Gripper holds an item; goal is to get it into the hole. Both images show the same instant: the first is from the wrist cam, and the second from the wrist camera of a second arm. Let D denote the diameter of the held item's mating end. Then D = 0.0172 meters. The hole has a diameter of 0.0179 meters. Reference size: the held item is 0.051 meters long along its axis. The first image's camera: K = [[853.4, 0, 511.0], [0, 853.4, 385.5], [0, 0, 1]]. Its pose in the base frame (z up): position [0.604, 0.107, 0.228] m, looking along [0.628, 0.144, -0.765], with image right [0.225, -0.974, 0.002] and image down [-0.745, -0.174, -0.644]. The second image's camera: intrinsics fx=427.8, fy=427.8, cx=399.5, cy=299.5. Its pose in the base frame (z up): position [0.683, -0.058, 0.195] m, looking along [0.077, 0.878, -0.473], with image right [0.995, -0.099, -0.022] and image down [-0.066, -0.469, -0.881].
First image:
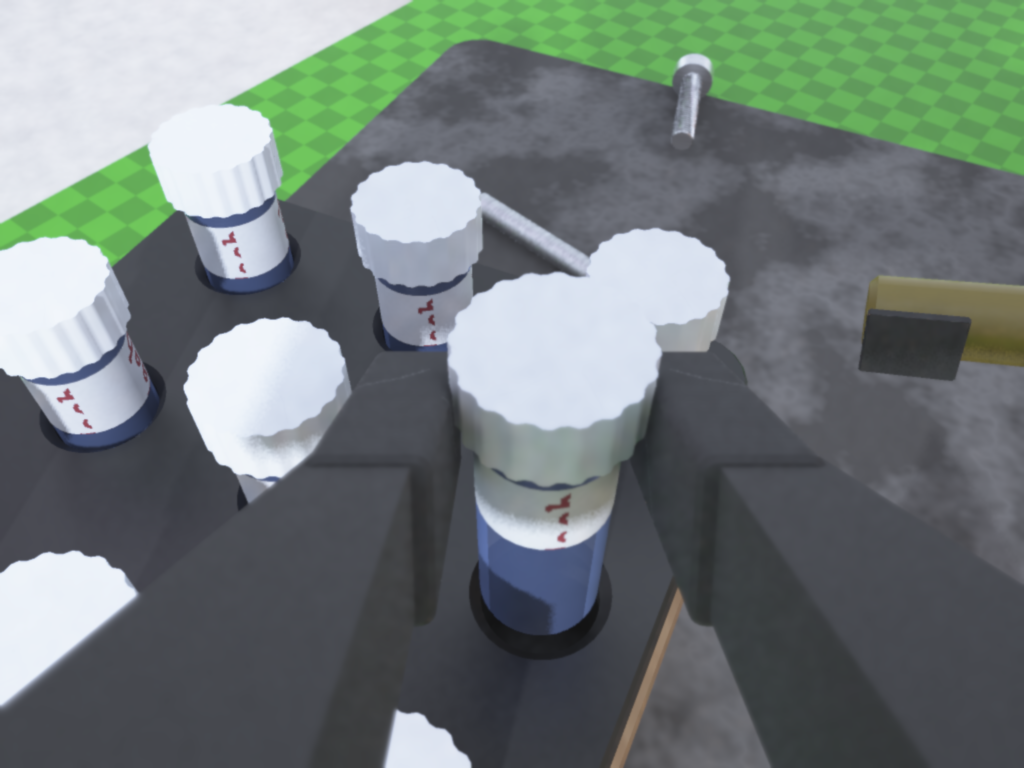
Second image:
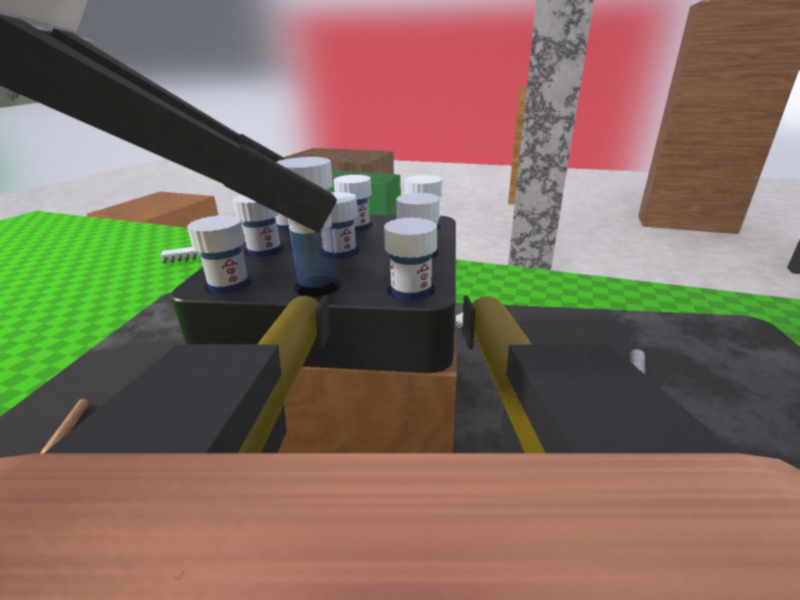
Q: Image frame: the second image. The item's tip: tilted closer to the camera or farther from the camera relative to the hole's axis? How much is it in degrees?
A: 0°
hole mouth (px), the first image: (540, 590)
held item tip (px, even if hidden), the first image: (538, 582)
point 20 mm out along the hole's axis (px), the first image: (544, 520)
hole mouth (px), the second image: (317, 285)
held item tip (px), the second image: (317, 280)
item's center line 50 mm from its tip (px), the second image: (302, 164)
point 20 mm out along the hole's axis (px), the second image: (312, 243)
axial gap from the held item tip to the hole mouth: 3 mm
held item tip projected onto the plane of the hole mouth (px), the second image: (317, 285)
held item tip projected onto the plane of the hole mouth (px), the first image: (538, 590)
